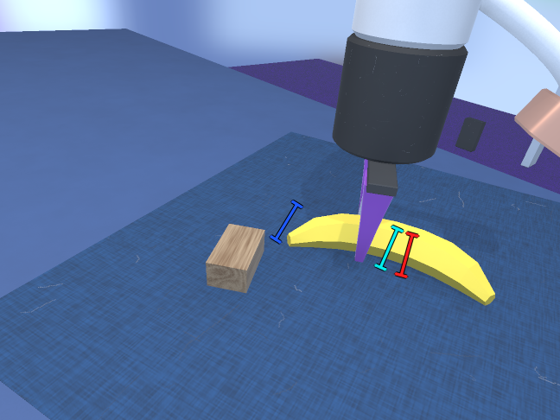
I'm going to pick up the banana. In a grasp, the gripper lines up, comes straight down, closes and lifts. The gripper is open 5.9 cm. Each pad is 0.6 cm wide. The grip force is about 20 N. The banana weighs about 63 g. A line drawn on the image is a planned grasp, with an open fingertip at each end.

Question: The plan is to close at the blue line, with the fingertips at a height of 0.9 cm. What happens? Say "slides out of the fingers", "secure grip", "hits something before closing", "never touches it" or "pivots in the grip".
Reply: never touches it
